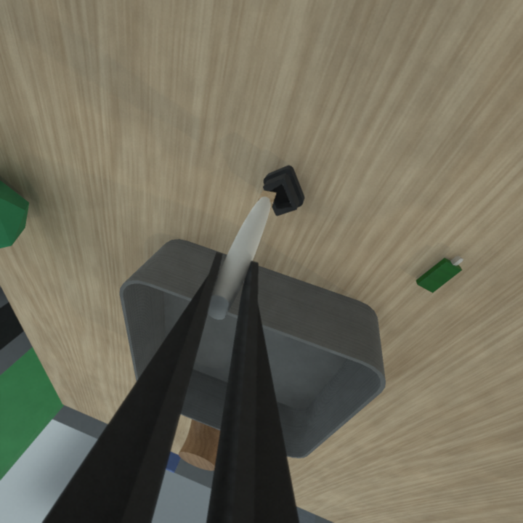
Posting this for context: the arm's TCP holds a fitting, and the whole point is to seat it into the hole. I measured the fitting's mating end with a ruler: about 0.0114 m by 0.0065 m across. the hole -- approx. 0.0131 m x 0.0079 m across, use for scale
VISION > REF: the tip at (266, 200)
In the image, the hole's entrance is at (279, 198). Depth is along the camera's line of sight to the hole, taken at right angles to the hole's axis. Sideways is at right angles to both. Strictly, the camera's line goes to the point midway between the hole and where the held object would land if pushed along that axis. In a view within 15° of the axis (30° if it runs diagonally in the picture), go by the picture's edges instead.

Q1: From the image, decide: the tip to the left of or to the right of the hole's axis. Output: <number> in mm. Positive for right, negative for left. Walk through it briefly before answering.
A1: Tip at (266, 200), hole at (279, 198)
Gap along the axis ≈ 8.1 mm
Pushed straight in, it lands at (270, 194)
Its miss has a component of 10.1 px left
Scale that way ≈ 1.94 px/mm
Offset = 10.1 / 1.94 = 5.2 mm
Final answer: -5.2

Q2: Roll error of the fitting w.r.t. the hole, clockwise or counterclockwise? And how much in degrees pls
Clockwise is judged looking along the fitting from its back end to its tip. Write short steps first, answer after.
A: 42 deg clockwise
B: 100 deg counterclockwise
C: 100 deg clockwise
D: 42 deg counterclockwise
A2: Across its tip, its midline runs from (261, 198) to (272, 202)
Matched to the hole, that would run from (261, 202) to (272, 198)
So it's rolled about 42° clockwise
Final answer: A

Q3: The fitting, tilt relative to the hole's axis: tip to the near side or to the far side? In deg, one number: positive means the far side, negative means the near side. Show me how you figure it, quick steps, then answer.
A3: If it were straight, the fitting would be seen about 27° from end-on
It's seen about 29° from end-on
Its back end leans 29 - 27 = 2° to the far side, so its tip points to the near side
Final answer: -2

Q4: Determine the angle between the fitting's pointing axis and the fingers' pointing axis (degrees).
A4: 12 deg

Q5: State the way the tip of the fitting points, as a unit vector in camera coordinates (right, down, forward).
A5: [0.22, -0.63, 0.75]

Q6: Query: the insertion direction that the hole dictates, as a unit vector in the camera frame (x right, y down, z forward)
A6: [0.26, -0.57, 0.78]
